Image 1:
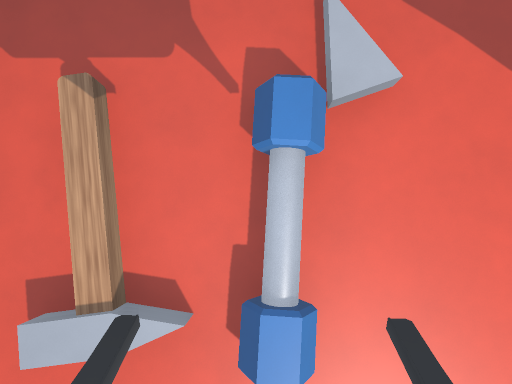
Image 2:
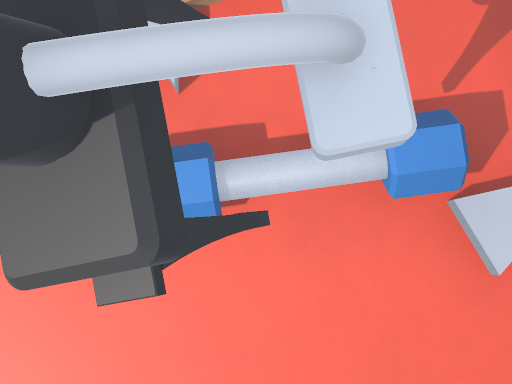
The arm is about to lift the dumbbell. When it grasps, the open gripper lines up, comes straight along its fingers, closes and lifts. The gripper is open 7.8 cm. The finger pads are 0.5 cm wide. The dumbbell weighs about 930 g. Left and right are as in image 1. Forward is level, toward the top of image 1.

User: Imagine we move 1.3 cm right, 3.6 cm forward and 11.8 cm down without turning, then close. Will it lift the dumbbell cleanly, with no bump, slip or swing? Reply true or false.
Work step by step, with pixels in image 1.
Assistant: Open fingertips: [225, 213] and [338, 214]
Their height above the table: 1.5 cm
Way in: clear.
The fingers overlap it by 2.1 cm from their tips.
Width at the pads: 2.4 cm
Once gripped, the pads press on it head-on.
Weight: about 930 g
Center of mass: [283, 225]
The pads can hold that.
Answer: true
